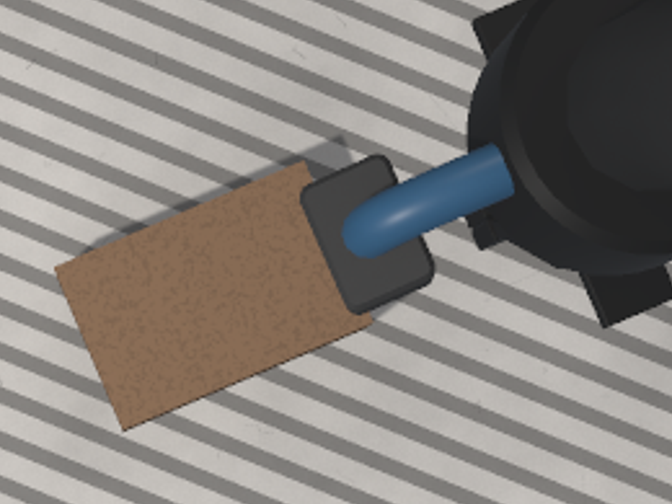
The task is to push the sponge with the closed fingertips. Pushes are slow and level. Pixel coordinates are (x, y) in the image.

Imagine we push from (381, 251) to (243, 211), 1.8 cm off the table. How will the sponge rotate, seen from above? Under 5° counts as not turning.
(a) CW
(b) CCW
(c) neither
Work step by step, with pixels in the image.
In the image, it goes mostly left.
The center of mass is at (211, 299).
The push's line passes above the center of mass.
Pushing left, above the center of mass, turns it counterclockwise.
Answer: b
